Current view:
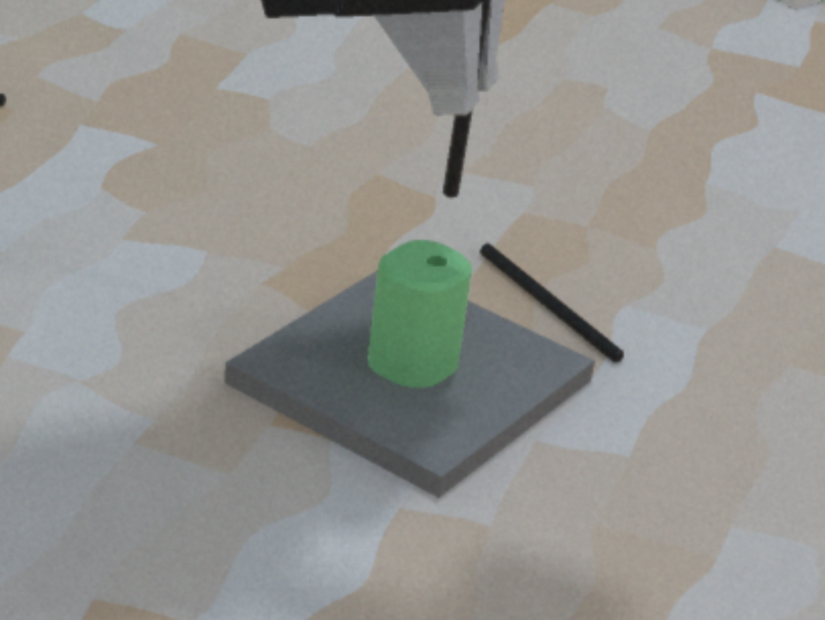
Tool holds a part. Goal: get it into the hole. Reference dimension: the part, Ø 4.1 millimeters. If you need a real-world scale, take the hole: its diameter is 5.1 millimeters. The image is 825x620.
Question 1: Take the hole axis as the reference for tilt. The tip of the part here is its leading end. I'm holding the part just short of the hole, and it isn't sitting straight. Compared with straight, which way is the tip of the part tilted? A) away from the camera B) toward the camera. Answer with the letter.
A
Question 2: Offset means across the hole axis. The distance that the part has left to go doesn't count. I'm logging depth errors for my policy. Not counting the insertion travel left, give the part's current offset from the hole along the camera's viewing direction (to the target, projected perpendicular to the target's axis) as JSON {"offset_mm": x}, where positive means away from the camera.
{"offset_mm": 6}
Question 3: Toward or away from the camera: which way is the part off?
Away from the camera
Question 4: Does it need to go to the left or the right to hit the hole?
left
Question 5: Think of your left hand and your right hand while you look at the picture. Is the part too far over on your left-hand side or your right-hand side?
It's too far over on the right-hand side.
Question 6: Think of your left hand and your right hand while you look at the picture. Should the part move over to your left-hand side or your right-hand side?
It should move over to the left-hand side.
